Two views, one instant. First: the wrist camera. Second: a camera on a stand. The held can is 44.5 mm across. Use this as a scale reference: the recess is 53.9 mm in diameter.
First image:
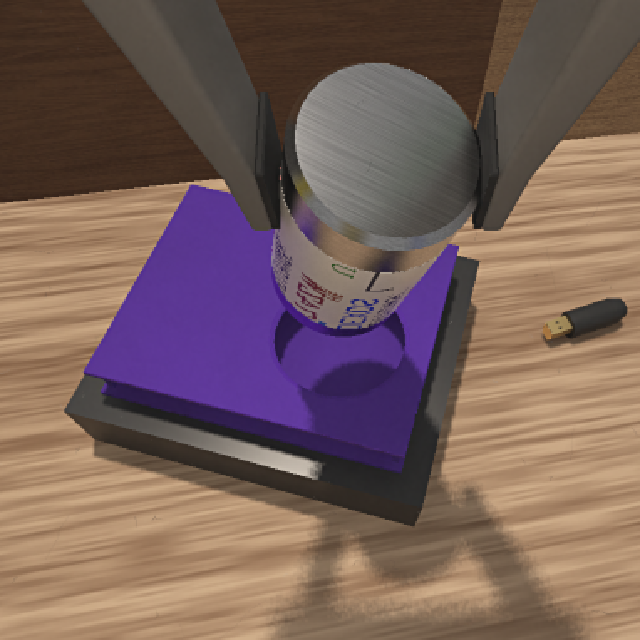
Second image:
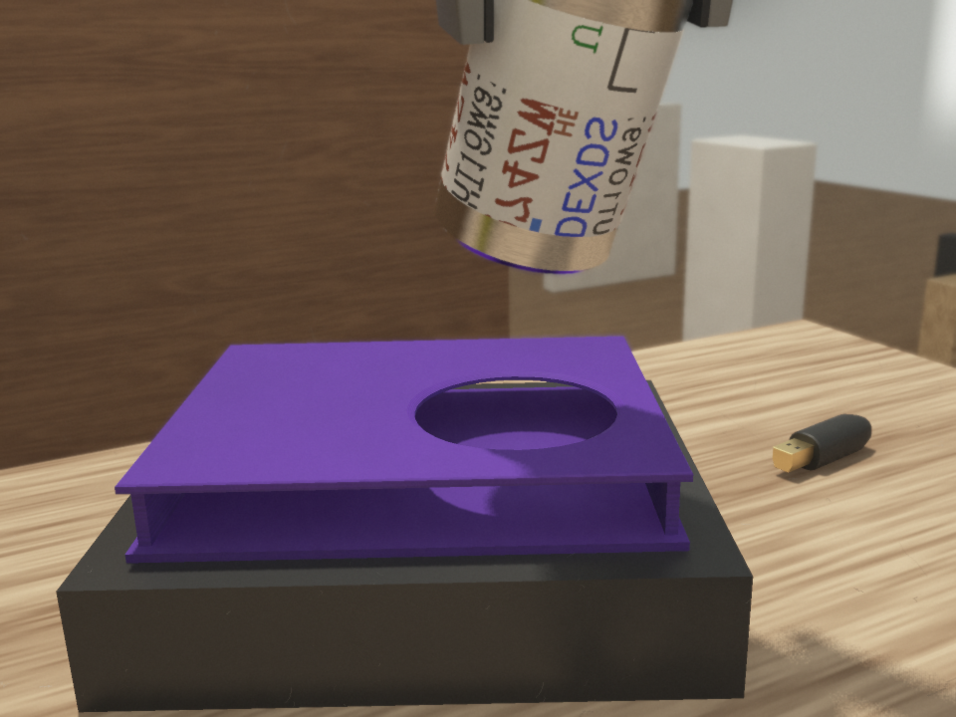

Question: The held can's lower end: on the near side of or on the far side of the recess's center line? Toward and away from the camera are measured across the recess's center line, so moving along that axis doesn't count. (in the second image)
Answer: near side
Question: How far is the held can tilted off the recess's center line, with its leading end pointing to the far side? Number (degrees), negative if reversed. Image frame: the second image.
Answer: 12
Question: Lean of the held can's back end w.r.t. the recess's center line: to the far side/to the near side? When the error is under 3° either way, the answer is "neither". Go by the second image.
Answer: near side
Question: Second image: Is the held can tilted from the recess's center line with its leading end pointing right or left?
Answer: left
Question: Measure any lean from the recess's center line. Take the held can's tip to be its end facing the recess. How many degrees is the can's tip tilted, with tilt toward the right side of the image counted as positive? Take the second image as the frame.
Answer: -15°
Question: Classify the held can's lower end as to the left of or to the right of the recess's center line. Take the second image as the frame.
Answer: right
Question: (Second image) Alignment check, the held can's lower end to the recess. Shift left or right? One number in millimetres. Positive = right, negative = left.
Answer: -2
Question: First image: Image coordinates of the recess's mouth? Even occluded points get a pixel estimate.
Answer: (340, 336)
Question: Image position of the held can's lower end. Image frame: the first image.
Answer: (338, 273)
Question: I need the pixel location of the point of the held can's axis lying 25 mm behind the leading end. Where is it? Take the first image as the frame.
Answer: (352, 241)
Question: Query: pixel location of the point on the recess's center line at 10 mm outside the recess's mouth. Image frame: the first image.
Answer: (339, 323)
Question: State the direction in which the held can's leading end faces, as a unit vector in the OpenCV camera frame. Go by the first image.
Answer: [-0.22, 0.17, 0.96]
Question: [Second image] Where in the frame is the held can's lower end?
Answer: (521, 234)
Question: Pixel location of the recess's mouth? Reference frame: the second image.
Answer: (515, 406)
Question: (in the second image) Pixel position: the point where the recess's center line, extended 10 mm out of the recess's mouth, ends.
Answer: (515, 370)
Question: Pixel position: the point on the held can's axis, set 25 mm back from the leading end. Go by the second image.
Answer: (547, 138)
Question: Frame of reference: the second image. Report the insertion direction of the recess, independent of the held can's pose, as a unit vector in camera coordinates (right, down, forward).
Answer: [0.02, 0.95, 0.31]
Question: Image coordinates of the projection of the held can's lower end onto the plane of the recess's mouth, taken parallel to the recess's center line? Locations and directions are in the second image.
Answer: (522, 412)
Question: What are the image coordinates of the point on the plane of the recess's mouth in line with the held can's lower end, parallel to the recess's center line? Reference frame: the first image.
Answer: (341, 347)
